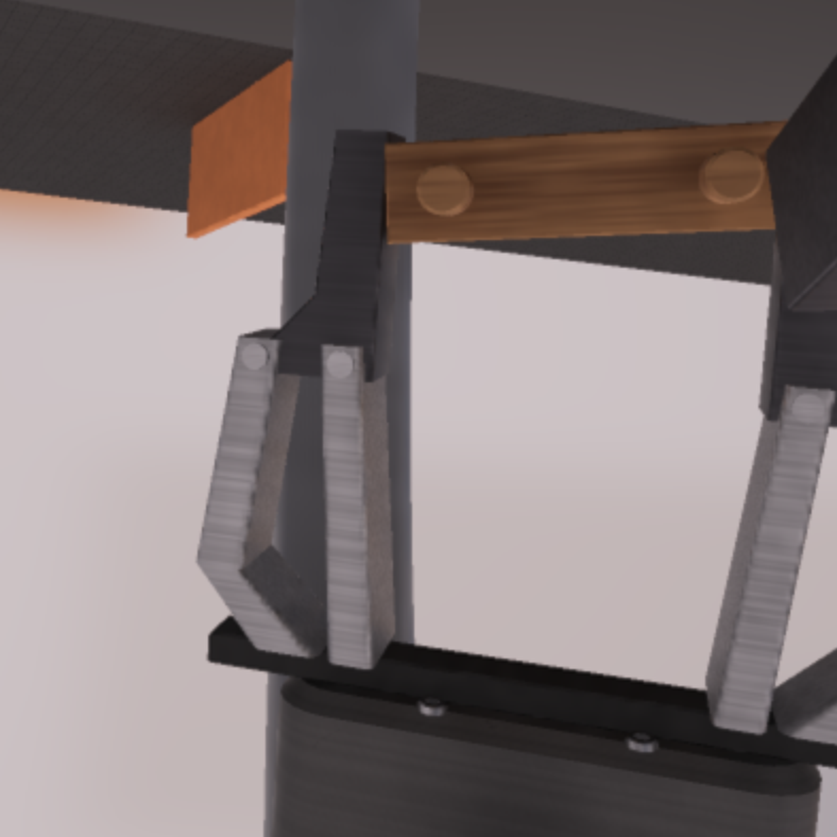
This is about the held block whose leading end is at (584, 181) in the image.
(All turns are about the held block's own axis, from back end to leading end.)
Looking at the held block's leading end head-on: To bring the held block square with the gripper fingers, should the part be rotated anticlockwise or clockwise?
Clockwise
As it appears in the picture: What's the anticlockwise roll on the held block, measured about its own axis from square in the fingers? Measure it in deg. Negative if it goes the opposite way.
6
